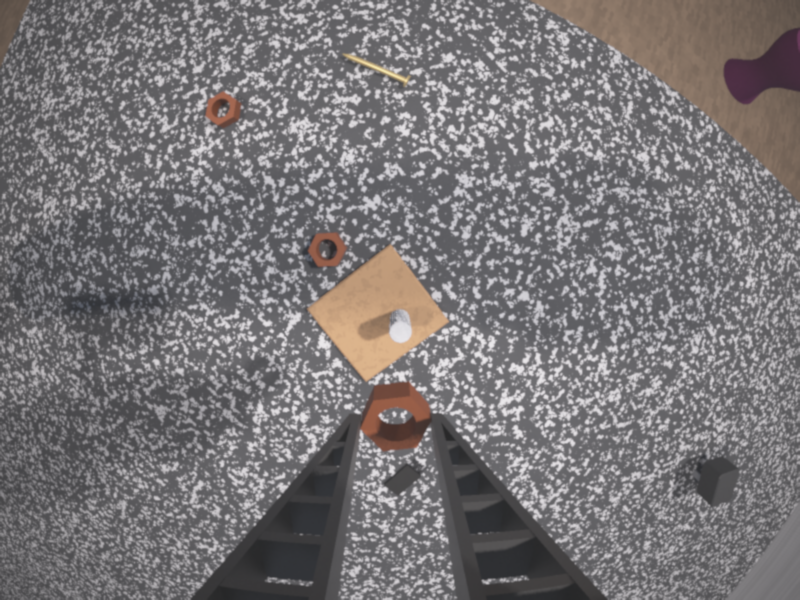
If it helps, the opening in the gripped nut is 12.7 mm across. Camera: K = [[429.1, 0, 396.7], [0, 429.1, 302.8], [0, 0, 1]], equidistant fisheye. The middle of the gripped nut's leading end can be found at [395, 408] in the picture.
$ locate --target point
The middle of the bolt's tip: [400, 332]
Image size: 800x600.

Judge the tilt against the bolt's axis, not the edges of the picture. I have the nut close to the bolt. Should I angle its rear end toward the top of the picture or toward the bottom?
Top
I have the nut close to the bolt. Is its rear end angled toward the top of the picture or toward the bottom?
Bottom
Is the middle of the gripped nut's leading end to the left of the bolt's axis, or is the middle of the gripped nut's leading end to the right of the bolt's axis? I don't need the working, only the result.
Left
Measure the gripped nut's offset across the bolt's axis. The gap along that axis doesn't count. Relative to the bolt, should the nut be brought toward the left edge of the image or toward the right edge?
It should be brought toward the right edge.
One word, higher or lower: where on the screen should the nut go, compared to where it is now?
higher
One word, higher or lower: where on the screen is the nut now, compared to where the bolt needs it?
lower
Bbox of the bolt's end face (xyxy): [389, 321, 411, 342]
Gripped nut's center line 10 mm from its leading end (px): [395, 424]
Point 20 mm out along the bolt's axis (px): [401, 342]
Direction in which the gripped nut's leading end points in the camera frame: [-0.02, -0.29, 0.96]
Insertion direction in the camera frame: [-0.01, -0.18, 0.98]
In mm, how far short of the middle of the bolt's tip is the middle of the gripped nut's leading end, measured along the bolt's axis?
Hard to tell when looking along the axis: probably 72 to 96 mm. A side view would settle it.
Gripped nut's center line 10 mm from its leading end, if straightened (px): [395, 421]
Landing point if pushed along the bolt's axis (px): [395, 337]
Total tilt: 6°
